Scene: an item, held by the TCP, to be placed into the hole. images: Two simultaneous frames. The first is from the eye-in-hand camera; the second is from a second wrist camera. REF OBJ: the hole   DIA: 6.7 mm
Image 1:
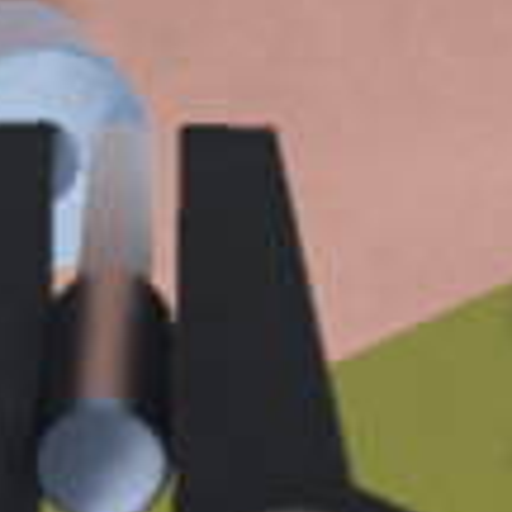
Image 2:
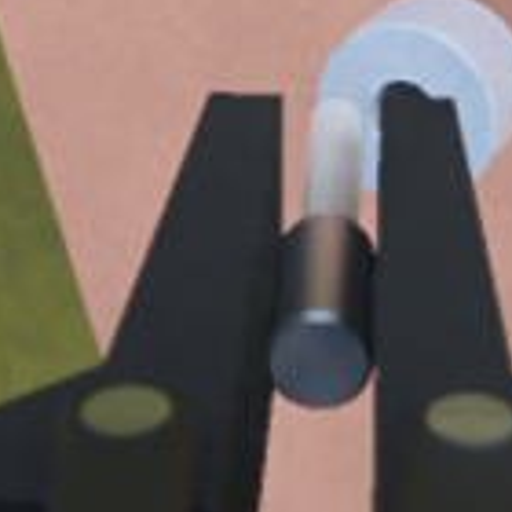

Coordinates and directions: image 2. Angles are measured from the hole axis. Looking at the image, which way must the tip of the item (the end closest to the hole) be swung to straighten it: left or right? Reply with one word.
right

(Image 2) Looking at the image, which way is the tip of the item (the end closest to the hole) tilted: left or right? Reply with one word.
left

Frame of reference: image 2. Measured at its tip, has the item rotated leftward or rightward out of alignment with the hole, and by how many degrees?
Leftward, 20°

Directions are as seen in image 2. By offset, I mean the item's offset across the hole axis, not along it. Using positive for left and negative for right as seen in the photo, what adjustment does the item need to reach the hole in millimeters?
-5.9 mm

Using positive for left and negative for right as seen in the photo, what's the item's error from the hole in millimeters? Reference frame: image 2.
+5.9 mm

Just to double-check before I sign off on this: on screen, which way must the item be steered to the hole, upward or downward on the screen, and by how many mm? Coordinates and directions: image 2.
Upward, 0.8 mm
